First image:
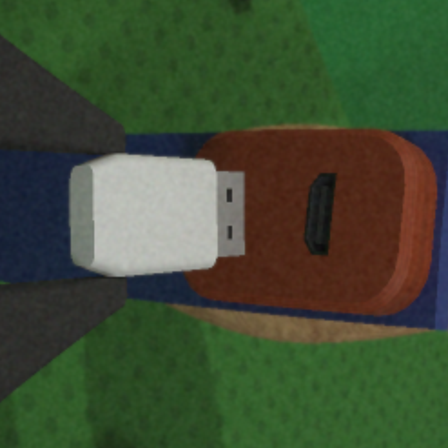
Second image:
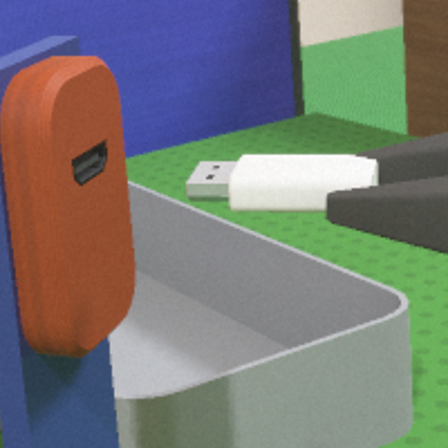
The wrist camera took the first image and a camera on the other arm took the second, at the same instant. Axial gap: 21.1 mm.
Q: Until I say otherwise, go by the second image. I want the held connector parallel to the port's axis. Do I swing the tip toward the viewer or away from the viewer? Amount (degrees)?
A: away, 9°
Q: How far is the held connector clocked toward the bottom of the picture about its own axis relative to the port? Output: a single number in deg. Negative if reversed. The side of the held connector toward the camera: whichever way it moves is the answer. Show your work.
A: Across its tip, its midline runs from (192, 172) to (194, 193)
Matched to the port, that would run from (192, 172) to (193, 193)
So it's rolled about 2° toward the bottom of the picture
=> 2
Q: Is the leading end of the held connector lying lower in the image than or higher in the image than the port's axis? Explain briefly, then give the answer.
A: Tip at (193, 182), port at (90, 164)
Gap along the axis ≈ 21.1 mm
Pushed straight in, it lands at (99, 178)
Its miss has a component of 14.3 px toward the bottom of the picture
Scale that way ≈ 4.83 px/mm
Offset = 14.3 / 4.83 = 3.0 mm
=> lower
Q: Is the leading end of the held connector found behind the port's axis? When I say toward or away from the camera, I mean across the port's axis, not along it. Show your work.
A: The second image: tip at (193, 182), port at (90, 164)
The first image: tip at (235, 213), port at (319, 213)
Let g be the gap along the axis, d the offset away from the second image's camera, and s the offset downward in the second image
s ≈ 3.0 mm
In the second image it looks 20.9 mm out along the axis: 0.89 g + 0.45 d = 20.9
In the first image it looks 4.3 mm across the axis (down is positive): 0.99 d - 0.11 s = 4.3
Solving: g = 21.1 mm, d = 4.7 mm
=> yes
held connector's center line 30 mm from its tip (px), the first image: (113, 215)
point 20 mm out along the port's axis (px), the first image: (259, 195)
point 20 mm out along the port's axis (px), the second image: (180, 167)
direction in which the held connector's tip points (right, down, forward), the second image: [-0.98, 0.00, 0.21]
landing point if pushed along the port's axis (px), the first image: (300, 231)
